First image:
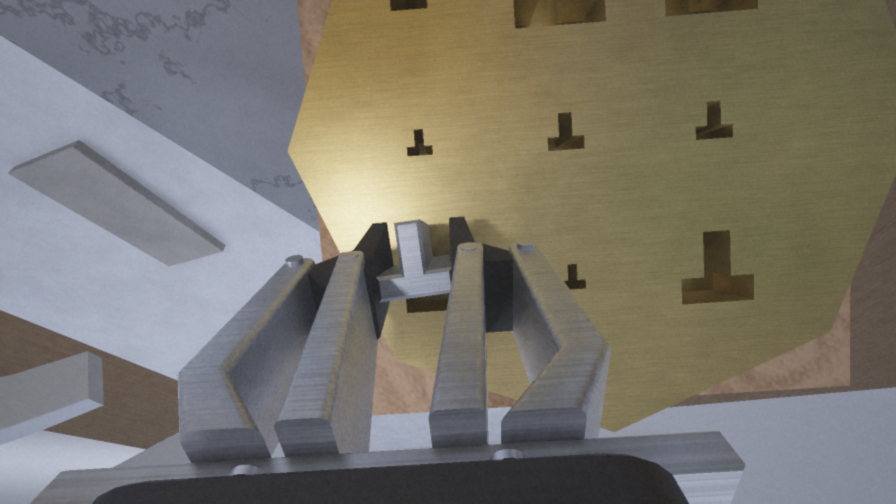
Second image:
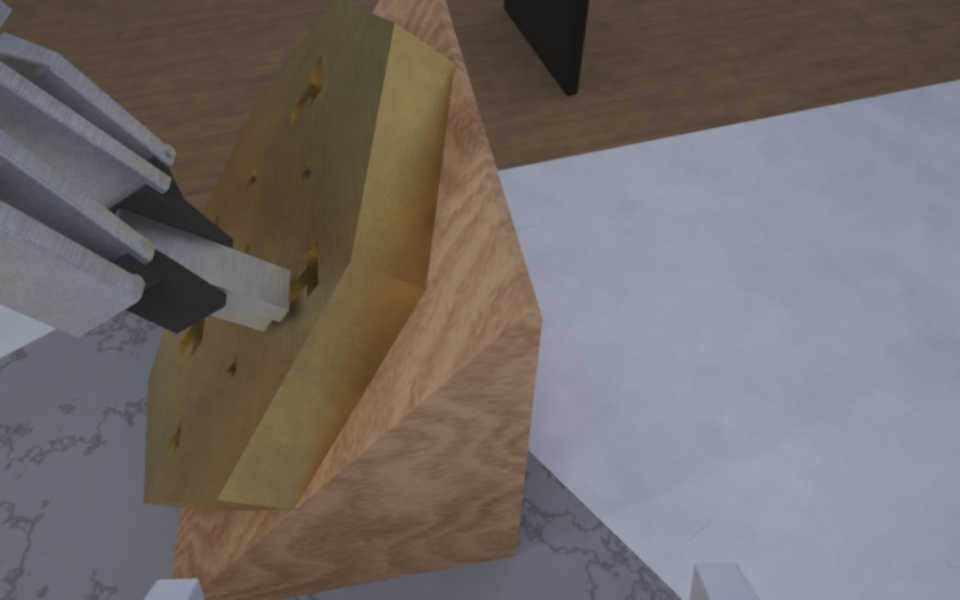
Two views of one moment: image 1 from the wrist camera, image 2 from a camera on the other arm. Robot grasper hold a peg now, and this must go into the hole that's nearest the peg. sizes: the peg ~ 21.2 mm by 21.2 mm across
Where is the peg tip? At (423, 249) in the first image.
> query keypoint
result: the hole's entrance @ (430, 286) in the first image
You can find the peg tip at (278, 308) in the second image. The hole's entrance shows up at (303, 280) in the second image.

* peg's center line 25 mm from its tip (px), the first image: (419, 252)
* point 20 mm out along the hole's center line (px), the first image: (427, 295)
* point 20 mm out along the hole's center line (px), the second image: (250, 261)
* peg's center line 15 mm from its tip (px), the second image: (239, 295)
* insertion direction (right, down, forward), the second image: [0.76, 0.31, 0.57]
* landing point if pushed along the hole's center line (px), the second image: (281, 309)
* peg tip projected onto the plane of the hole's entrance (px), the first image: (423, 249)
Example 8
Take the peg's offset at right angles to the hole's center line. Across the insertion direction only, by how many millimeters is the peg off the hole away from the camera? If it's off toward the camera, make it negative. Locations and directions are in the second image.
+10.7 mm
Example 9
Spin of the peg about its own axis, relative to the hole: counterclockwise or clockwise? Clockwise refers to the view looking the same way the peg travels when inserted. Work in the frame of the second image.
counterclockwise
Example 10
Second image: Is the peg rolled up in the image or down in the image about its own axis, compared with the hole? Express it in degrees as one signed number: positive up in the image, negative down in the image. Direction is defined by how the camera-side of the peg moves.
3.6
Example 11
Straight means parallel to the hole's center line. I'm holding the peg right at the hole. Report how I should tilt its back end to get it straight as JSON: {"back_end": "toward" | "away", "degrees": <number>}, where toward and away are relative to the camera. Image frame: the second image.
{"back_end": "toward", "degrees": 1.8}
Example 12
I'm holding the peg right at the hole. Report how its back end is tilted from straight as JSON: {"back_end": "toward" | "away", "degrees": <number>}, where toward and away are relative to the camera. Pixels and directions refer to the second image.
{"back_end": "away", "degrees": 1.8}
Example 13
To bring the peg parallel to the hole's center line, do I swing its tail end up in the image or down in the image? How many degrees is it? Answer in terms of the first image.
1.1° down
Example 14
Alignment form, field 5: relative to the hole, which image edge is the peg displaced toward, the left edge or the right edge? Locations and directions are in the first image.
Left edge
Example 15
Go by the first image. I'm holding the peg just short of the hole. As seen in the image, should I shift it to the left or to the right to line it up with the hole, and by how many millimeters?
To the right, 2.7 mm
